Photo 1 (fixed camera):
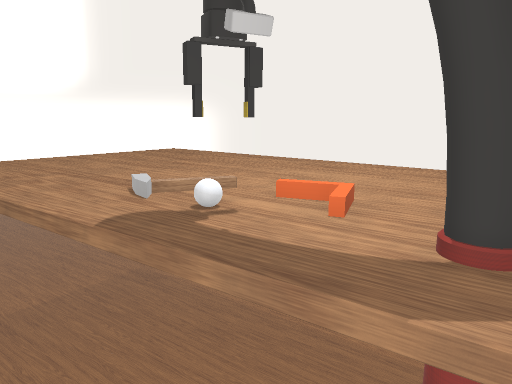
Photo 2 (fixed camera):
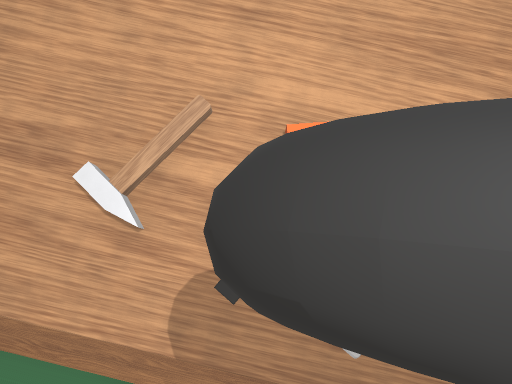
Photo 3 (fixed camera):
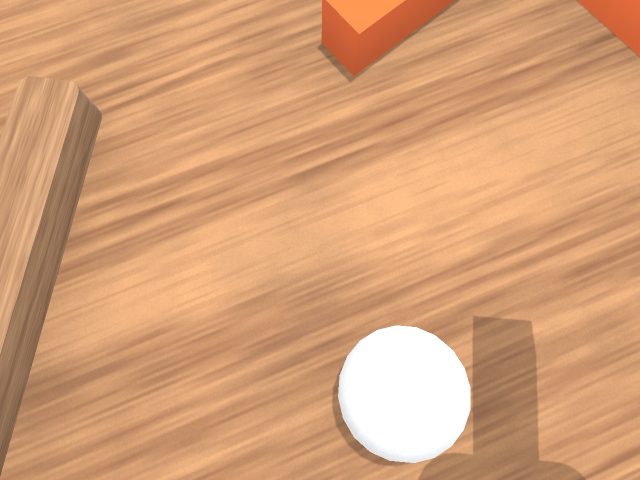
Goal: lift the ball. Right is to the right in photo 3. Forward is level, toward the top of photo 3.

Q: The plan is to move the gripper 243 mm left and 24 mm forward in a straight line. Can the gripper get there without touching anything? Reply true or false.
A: true
